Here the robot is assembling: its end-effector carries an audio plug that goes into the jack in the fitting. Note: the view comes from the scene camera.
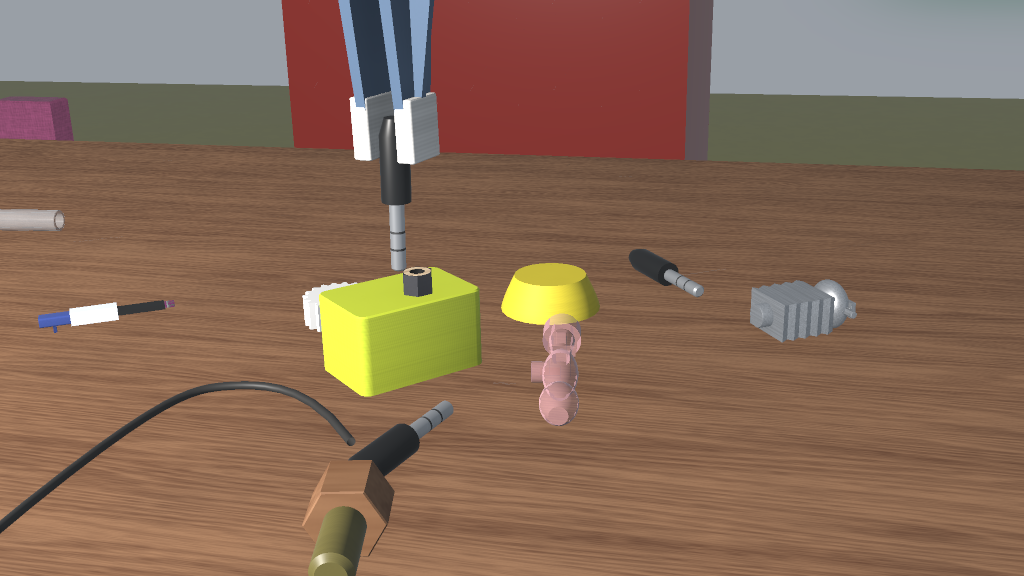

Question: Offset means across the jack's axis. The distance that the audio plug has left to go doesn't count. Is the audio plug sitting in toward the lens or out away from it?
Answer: in
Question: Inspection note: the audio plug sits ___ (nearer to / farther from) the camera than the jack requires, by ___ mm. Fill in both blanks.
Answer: Nearer to, 3 mm
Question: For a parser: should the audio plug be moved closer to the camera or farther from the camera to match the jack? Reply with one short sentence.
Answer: It should be moved farther from the camera.
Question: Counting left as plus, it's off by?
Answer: 8 mm
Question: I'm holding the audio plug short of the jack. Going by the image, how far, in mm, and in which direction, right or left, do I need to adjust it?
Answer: 8 mm, right
